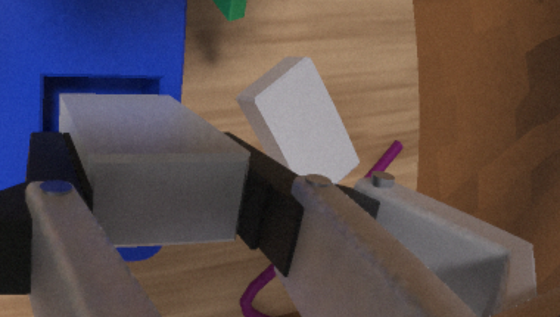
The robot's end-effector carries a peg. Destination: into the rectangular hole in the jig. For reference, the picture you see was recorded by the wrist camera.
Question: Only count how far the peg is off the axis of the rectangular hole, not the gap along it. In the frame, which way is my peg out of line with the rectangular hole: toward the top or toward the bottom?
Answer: bottom
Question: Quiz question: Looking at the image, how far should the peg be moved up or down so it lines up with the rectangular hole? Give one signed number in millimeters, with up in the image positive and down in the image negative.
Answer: +1.2 mm
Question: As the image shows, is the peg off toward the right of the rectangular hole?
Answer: Yes
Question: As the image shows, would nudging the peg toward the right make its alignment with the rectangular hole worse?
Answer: Yes
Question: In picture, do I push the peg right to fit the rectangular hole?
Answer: No
